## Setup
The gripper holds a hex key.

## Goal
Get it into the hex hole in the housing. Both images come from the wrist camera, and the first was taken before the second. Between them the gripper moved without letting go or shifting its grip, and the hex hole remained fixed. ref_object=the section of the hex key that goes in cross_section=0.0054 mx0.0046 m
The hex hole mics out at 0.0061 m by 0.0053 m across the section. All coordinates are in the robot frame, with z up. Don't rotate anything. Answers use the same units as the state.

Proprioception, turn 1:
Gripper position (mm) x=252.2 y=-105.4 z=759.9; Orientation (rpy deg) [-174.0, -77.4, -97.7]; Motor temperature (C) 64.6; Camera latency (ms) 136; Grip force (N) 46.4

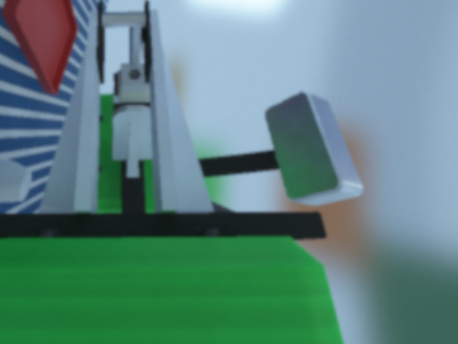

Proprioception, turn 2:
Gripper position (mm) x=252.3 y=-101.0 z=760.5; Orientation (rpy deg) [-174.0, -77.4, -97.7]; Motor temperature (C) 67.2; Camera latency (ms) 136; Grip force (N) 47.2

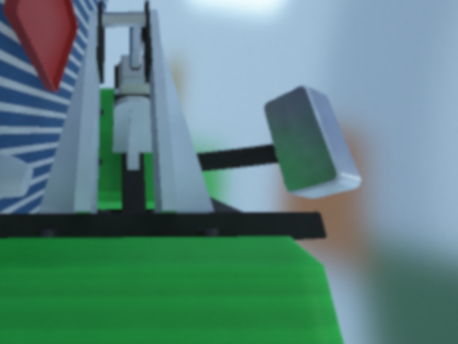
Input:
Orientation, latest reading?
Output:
[-174.0, -77.4, -97.7]
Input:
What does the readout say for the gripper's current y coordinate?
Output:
-101.0 mm
